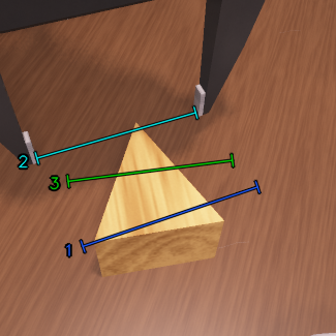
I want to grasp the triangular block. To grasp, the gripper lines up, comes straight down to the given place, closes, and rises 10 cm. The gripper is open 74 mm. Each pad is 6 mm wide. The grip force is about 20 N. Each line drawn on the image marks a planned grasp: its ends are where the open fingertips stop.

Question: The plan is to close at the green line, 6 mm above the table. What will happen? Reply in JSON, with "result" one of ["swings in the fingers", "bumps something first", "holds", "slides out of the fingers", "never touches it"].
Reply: {"result": "holds"}
